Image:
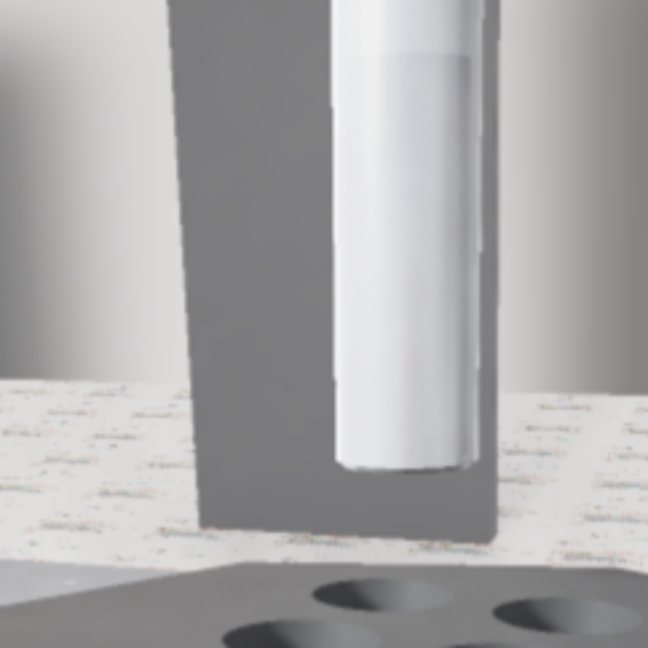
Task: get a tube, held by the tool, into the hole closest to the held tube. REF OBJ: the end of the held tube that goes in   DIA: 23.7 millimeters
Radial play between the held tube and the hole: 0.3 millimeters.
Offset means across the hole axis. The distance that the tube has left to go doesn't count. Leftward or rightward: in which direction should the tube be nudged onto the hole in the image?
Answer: Leftward
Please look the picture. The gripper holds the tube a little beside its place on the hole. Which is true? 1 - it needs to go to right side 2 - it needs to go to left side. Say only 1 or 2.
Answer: 2
